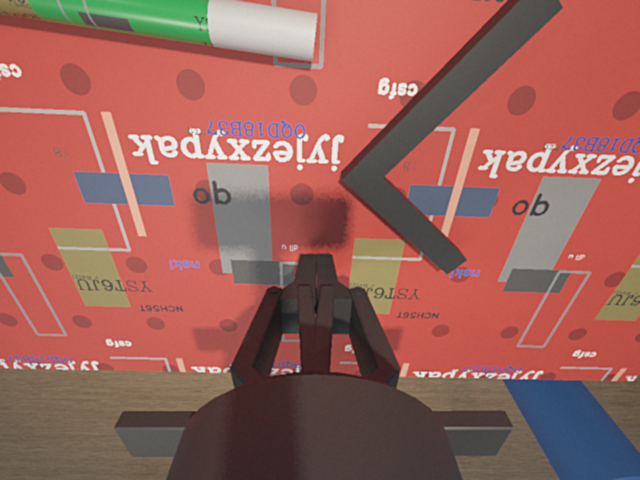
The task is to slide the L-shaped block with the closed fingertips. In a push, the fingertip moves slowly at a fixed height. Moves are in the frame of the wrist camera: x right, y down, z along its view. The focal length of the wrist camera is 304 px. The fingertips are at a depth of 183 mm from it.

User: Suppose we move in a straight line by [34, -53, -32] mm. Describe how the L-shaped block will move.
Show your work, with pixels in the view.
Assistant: The push goes from [316, 270] to [384, 169].
In the view, it goes mostly up.
The center of mass is at [425, 159].
The push's line passes left of the center of mass.
Pushing up, left of the center of mass, turns it clockwise.
Answer: It slides, and turns clockwise by about 15° (seen from above).
